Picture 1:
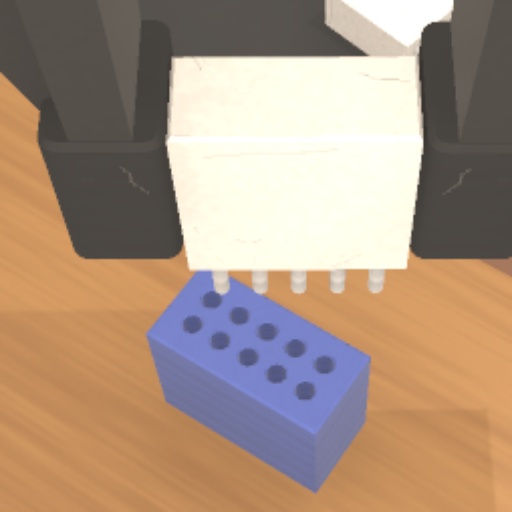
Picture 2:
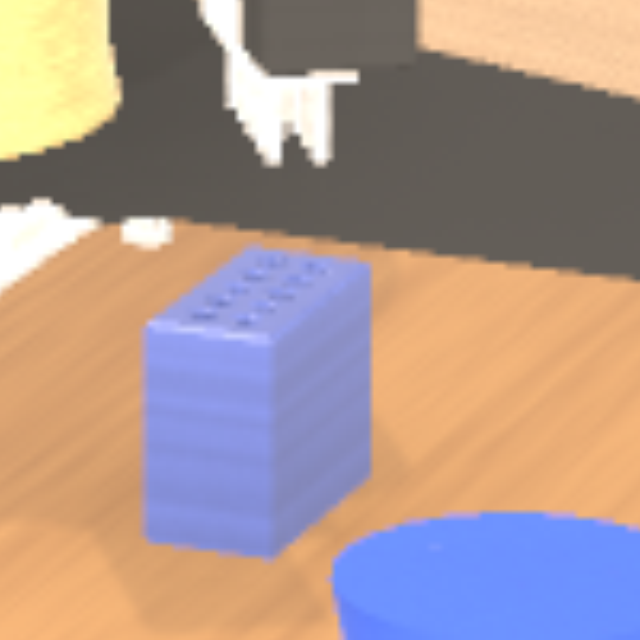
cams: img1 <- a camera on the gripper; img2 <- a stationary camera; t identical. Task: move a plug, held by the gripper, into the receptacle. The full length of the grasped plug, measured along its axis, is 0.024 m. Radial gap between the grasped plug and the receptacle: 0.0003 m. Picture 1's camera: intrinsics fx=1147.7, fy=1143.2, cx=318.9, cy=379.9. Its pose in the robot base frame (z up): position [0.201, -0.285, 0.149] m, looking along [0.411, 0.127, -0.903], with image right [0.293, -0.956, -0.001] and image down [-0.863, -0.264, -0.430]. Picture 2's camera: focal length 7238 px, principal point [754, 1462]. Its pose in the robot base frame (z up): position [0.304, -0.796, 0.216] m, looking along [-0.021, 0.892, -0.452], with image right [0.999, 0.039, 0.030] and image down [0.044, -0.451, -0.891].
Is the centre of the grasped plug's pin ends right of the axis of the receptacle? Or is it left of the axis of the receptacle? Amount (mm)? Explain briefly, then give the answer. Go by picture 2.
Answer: Tip at [277, 132], receptacle at [259, 290]
Gap along the axis ≈ 13.7 mm
Pushed straight in, it lands at [277, 308]
Its miss has a component of 17.5 px right
Scale that way ≈ 13.15 px/mm
Offset = 17.5 / 13.15 = 1.3 mm
So: right, 1.3 mm
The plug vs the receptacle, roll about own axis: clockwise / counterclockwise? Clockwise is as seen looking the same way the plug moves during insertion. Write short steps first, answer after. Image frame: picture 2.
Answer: Across its tip, its midline runs from [245, 133] to [308, 131]
Matched to the receptacle, that would run from [247, 128] to [306, 137]
So it's rolled about 34° counterclockwise
So: counterclockwise
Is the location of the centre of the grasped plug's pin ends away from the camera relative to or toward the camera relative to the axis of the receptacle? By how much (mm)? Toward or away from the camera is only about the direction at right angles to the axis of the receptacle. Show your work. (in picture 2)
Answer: Picture 2: tip at [277, 132], receptacle at [259, 290]
Picture 1: tip at [298, 270], receptacle at [257, 343]
Let g be the gap along the axis, d the offset away from picture 2's camera, and s the offset to the right in picture 2
s ≈ 1.3 mm
In picture 2 it looks 11.7 mm out along the axis: 0.95 g + 0.31 d = 11.7
In picture 1 it looks 4.5 mm across the axis (right is positive): -0.95 d + 0.31 s = 4.5
Solving: g = 13.7 mm, d = -4.3 mm
So: toward, 4.3 mm
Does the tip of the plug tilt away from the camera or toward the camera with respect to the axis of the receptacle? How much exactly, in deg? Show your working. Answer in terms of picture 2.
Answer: If it were straight, the plug would be seen about 73° from end-on
It's seen about 73° from end-on
Its top leans 73 - 73 = 0°
So: 0°
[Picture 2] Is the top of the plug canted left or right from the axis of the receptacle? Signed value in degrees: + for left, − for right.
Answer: -1
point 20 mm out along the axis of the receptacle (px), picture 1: [246, 238]
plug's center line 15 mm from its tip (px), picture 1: [296, 171]
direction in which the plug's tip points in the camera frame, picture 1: [0.00, 0.45, 0.89]
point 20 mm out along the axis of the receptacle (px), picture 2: [259, 34]
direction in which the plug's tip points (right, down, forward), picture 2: [-0.05, 0.89, 0.45]
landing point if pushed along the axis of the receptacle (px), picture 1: [301, 339]
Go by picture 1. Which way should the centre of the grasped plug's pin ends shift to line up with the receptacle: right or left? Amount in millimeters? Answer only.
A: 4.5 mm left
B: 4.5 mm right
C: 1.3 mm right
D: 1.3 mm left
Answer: A
